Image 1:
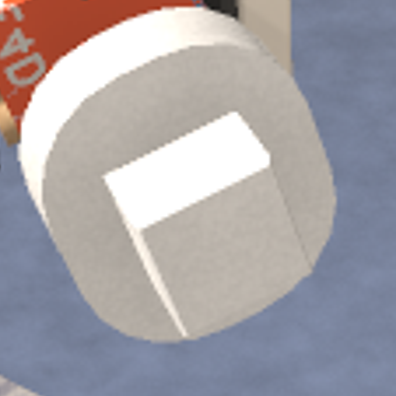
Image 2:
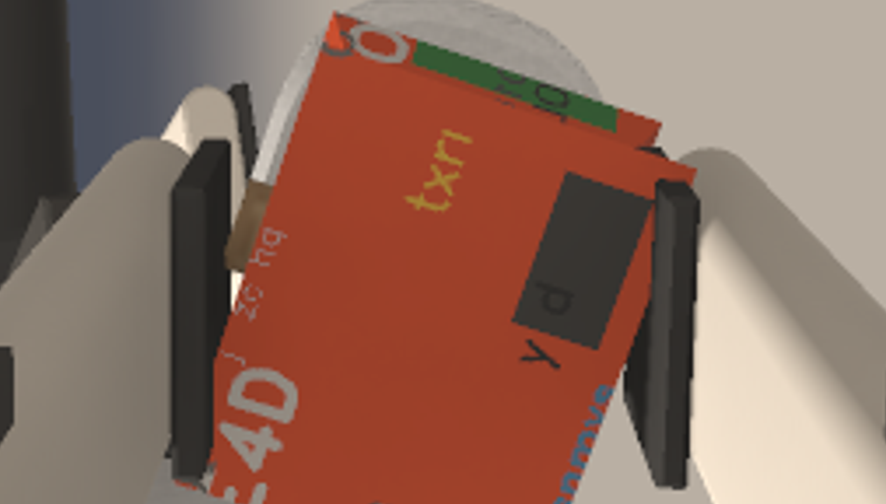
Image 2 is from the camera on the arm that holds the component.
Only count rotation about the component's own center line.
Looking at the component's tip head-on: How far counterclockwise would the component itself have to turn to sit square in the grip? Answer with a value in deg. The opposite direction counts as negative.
-18
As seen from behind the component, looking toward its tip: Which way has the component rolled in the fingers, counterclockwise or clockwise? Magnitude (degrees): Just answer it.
18 deg clockwise
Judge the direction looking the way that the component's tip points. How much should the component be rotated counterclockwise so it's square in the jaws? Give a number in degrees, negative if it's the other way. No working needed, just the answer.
+18
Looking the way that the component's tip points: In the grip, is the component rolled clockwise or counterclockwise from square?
Clockwise
